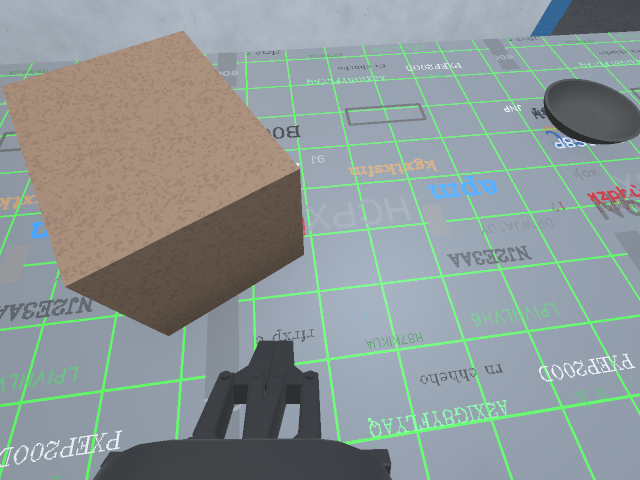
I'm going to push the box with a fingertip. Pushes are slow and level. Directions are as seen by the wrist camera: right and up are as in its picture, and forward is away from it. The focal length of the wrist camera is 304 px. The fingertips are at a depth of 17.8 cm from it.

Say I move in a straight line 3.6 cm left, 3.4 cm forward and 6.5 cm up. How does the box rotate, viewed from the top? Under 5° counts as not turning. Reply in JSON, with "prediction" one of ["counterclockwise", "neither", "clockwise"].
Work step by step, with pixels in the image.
The push goes from (276, 348) to (231, 238).
In the image, it goes mostly up.
The center of mass is at (175, 183). Projected to the push's height, it's at (193, 211).
The push's line passes right of the center of mass.
Pushing up, right of the center of mass, turns it counterclockwise.
Answer: {"prediction": "counterclockwise"}

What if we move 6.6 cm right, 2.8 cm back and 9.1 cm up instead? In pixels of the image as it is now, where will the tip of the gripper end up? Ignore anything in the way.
(402, 183)

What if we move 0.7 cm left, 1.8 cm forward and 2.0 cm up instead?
(269, 307)
